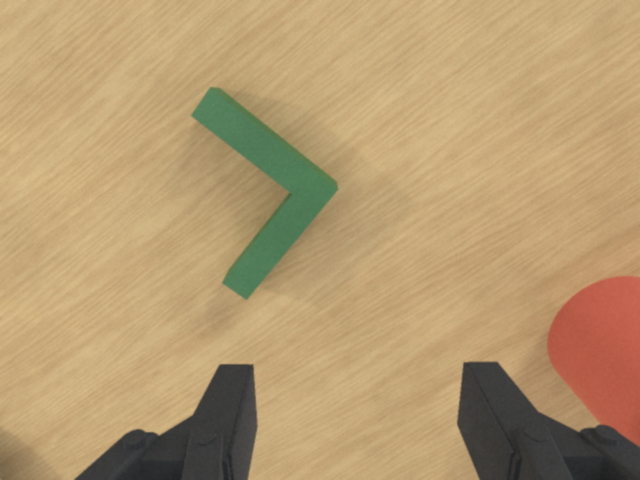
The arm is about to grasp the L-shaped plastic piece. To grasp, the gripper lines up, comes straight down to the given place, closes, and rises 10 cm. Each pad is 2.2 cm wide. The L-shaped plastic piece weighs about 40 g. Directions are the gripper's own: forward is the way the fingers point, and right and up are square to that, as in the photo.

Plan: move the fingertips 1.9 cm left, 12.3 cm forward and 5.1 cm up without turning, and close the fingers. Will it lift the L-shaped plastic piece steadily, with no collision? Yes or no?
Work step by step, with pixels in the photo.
Open fingertips: (245, 157) and (359, 156)
Their height above the table: 0.7 cm
Way in: a finger hits the L-shaped plastic piece at (240, 154).
Answer: No

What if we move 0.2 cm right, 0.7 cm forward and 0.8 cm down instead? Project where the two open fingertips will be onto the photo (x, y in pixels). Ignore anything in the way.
(266, 403) and (456, 401)

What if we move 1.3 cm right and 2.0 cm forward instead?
(302, 355) and (480, 353)

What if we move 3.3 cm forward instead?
(268, 336) and (432, 334)

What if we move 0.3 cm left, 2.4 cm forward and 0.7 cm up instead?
(254, 332) and (429, 331)

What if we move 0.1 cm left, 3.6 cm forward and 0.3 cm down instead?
(266, 338) and (426, 336)

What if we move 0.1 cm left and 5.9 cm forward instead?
(272, 303) and (415, 301)

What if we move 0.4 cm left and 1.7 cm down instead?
(247, 442) and (443, 440)

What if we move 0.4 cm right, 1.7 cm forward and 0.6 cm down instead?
(275, 376) and (454, 375)
